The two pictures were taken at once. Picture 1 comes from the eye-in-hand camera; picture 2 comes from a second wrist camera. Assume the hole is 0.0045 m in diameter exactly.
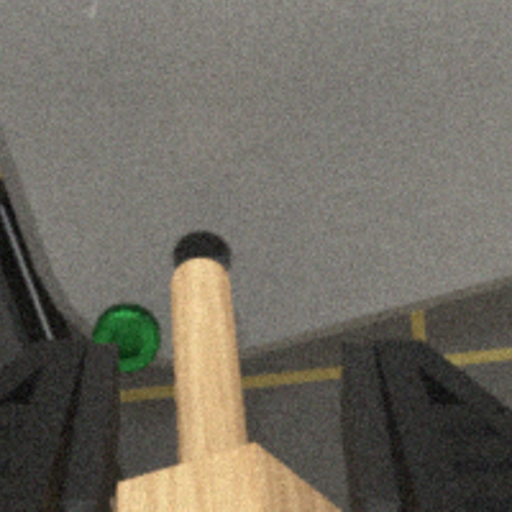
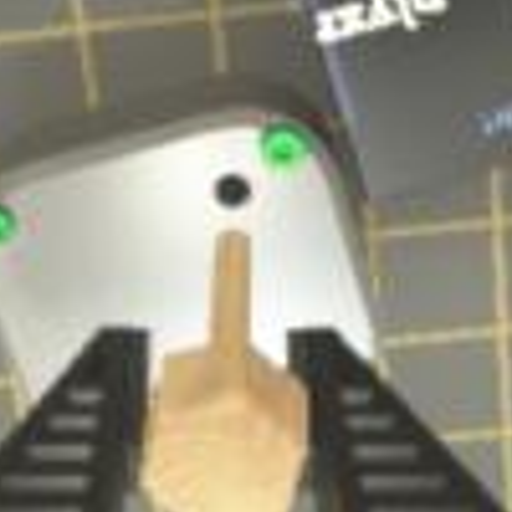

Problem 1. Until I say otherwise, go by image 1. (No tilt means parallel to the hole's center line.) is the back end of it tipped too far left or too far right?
right
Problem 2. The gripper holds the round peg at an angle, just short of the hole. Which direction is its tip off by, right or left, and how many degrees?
Left, 3 degrees
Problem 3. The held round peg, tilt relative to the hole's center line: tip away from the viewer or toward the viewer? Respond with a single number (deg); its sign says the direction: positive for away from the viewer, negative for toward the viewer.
-2
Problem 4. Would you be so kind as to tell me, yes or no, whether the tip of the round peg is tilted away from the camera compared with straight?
No
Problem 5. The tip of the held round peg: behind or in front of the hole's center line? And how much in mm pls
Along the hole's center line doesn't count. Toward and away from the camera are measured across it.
2.2 mm in front
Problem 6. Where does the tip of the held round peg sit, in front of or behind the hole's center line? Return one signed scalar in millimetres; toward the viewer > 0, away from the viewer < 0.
2.2
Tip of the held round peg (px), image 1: [200, 285]
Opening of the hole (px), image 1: [201, 260]
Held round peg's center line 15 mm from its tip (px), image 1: [209, 404]
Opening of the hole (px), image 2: [232, 191]
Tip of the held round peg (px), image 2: [233, 244]
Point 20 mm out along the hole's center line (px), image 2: [237, 284]
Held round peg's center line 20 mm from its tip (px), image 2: [228, 343]
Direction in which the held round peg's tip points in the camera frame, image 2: [0.06, -0.27, 0.96]
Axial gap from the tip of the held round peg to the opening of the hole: 8.4 mm
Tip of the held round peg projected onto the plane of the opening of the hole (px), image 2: [231, 207]
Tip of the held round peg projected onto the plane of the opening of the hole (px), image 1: [202, 234]
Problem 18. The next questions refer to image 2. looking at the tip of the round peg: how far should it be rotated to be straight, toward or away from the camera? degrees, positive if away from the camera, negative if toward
-3°
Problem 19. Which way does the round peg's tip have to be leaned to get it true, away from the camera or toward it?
Toward
